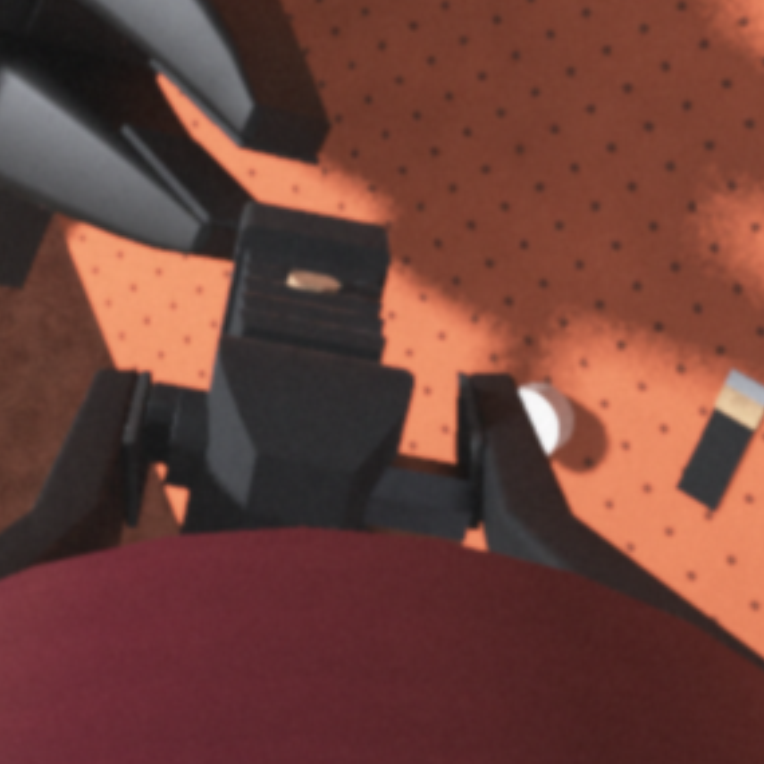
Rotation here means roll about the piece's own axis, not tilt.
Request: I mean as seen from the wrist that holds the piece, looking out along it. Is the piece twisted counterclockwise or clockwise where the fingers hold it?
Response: Clockwise
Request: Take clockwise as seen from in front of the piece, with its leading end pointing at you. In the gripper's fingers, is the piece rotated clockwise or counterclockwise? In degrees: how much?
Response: 11° counterclockwise
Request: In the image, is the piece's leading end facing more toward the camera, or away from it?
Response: Away
